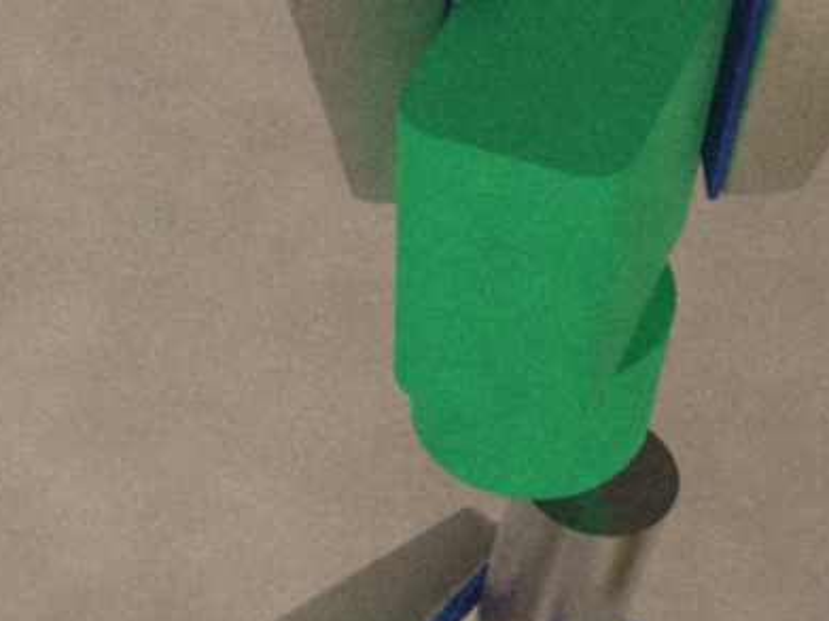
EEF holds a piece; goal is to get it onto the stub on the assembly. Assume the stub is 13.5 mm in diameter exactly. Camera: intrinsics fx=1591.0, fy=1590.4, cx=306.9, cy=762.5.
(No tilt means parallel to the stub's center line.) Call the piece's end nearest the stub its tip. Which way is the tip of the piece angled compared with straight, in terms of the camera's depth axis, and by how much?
Away from the camera, 2°
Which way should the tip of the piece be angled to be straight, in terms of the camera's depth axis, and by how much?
Toward the camera, 2°
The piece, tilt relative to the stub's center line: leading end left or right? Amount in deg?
right, 5°
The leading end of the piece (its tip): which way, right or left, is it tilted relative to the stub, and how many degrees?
Right, 5°
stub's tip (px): (598,471)
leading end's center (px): (529,407)
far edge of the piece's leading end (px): (556,322)
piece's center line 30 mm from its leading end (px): (571,82)
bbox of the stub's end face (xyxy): [517, 409, 679, 536]
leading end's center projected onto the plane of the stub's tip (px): (515,459)
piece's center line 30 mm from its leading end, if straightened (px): (615,80)
